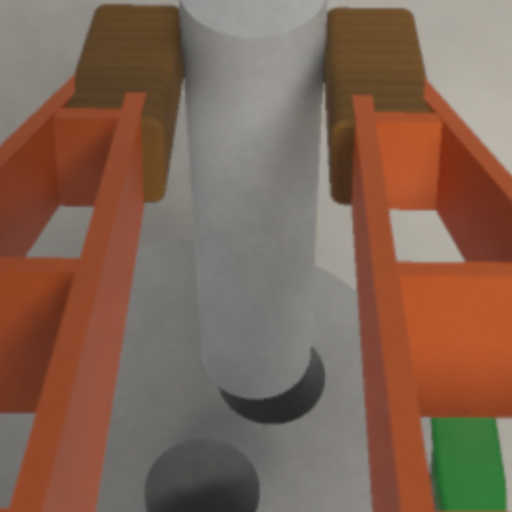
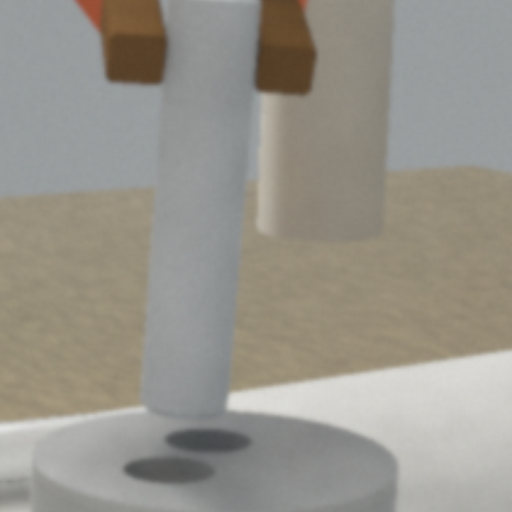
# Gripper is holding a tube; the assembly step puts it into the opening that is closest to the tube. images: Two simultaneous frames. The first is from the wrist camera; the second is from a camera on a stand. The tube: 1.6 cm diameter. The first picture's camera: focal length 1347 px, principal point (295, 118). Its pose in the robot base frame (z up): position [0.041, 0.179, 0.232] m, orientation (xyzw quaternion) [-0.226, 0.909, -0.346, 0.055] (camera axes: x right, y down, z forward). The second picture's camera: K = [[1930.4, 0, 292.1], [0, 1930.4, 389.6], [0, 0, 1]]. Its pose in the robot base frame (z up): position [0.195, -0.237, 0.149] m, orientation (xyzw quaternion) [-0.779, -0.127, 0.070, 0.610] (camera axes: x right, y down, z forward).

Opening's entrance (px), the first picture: (271, 375)
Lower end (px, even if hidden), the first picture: (256, 354)
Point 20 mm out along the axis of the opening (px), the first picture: (277, 304)
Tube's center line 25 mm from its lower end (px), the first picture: (255, 254)
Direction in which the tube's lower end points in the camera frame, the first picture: [-0.02, 0.66, 0.75]
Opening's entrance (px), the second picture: (169, 470)
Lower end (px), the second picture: (183, 408)
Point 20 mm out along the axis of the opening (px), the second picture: (172, 363)
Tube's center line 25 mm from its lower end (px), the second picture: (193, 273)
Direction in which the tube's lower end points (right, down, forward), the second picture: [-0.09, 0.96, 0.25]
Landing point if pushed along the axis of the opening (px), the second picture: (181, 465)
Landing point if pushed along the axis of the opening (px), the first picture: (253, 391)

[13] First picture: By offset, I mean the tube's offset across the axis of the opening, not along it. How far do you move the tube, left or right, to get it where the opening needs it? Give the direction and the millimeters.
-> 2.5 mm right

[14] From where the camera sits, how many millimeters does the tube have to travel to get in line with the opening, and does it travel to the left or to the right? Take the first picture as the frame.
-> 2.5 mm, to the right

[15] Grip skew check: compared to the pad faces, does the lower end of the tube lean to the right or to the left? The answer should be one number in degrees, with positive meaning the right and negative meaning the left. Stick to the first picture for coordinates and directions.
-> 0

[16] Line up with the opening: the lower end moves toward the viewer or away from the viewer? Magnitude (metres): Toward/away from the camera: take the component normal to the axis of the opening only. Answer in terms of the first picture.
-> 0.0030 m away

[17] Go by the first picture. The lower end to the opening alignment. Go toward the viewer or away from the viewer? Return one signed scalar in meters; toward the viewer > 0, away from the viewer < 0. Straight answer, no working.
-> -0.0030

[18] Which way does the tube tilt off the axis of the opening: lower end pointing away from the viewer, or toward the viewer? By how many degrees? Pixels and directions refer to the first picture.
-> 1° toward

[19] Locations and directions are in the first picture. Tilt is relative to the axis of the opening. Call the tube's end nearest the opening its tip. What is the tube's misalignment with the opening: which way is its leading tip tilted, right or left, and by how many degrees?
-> Right, 2 degrees

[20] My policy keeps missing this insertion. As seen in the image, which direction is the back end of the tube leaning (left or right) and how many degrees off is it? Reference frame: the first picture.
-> Left, 2 degrees

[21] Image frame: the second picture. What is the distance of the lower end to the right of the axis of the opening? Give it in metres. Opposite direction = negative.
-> 0.0023

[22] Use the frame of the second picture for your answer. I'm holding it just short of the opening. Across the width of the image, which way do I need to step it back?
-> To the left.

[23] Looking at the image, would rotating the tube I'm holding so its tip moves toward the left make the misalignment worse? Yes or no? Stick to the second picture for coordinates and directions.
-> Yes

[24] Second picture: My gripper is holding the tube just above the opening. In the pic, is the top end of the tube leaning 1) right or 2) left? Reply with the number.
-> 1
